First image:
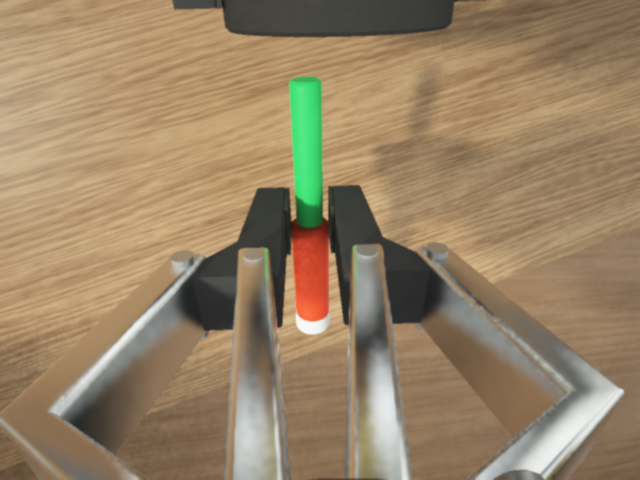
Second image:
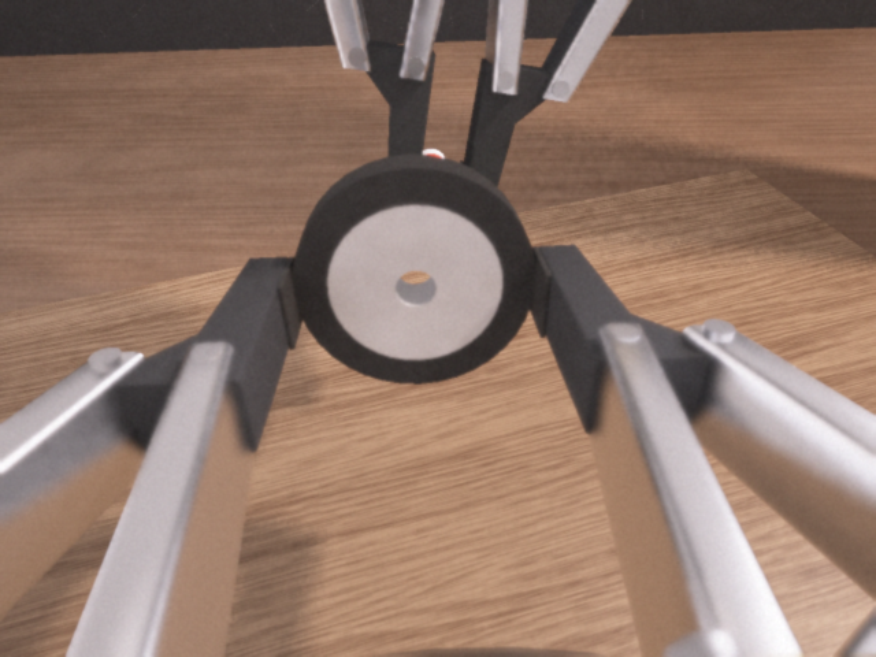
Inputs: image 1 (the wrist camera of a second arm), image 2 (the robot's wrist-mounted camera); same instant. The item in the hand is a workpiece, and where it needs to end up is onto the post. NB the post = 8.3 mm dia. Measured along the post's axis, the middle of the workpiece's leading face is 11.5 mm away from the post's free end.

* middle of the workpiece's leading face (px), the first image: (337, 27)
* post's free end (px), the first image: (305, 79)
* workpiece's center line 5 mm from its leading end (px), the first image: (337, 2)
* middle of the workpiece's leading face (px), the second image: (414, 267)
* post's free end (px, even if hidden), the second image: (445, 248)
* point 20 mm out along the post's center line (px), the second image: (452, 282)
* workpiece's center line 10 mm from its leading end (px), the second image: (415, 287)
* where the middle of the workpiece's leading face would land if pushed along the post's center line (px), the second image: (414, 248)
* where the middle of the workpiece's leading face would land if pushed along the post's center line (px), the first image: (336, 77)

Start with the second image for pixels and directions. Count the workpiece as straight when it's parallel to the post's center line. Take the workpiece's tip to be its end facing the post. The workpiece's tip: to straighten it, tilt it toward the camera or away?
Away, by 2°.

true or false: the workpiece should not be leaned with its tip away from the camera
false

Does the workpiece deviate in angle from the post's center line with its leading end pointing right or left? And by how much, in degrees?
0 deg

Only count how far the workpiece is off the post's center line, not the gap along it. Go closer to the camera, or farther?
Farther.

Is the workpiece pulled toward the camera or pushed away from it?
pulled

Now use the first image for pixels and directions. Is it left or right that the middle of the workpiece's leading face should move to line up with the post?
left
